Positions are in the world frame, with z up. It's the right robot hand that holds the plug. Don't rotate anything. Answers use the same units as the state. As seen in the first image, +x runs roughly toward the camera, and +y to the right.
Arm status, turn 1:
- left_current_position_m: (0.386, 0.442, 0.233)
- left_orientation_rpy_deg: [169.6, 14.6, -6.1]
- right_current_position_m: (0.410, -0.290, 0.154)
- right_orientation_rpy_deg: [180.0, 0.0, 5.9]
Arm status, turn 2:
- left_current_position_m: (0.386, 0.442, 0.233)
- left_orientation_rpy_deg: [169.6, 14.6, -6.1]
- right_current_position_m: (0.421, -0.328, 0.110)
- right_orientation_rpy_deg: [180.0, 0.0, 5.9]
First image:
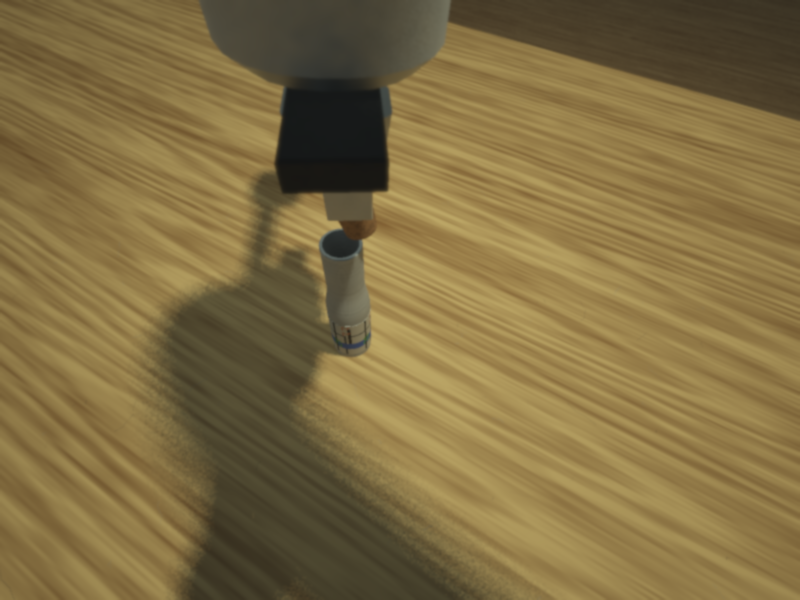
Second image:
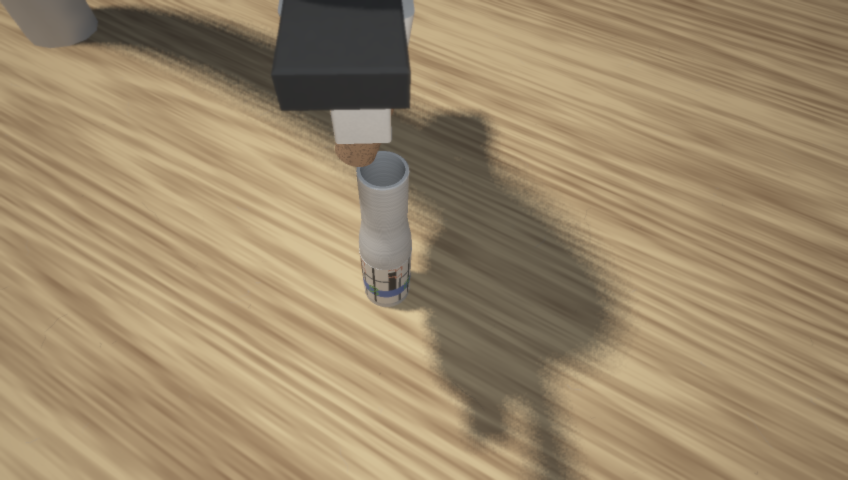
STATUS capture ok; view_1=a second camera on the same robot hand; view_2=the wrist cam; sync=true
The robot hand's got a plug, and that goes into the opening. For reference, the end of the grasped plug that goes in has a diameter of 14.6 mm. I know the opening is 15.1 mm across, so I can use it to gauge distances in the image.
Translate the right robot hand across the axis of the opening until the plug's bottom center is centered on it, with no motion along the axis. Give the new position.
(0.422, -0.336, 0.110)
